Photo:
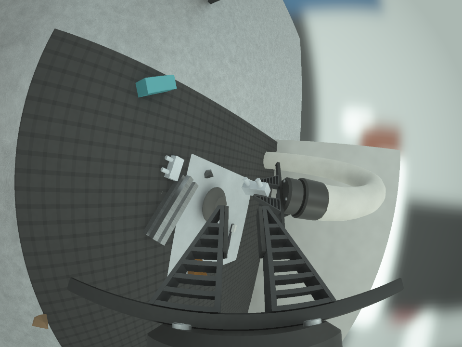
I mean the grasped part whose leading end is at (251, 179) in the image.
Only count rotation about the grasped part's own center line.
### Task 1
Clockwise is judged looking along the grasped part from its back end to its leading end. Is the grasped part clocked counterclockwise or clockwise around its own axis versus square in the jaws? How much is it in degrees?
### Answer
20° counterclockwise
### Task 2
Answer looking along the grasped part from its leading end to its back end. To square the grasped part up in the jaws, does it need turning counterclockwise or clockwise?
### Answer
Counterclockwise
